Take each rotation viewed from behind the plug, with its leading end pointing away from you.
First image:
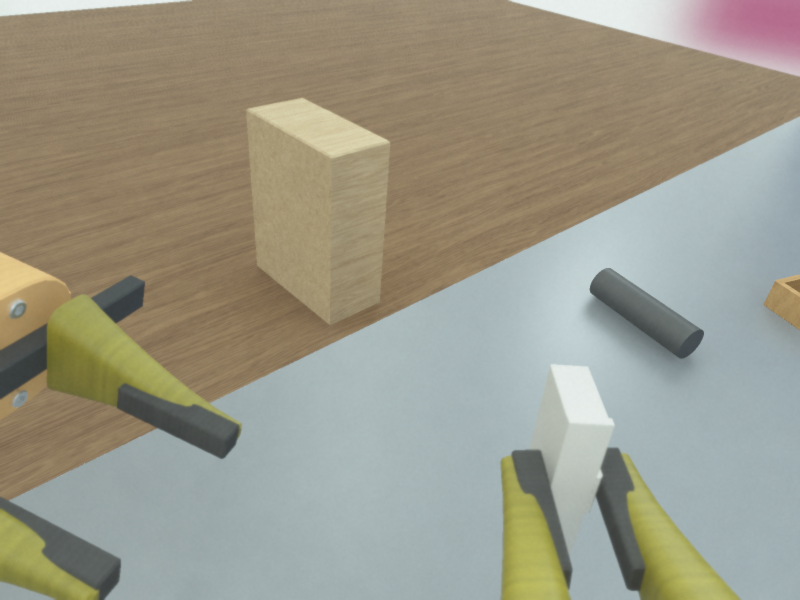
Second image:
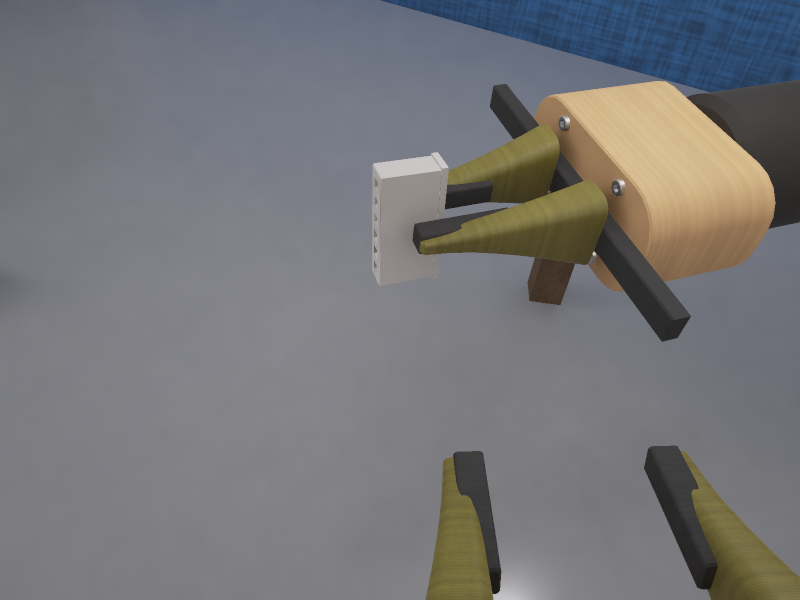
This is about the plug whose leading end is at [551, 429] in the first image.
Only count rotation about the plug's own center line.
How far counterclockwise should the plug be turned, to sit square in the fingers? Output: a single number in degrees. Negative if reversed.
+6
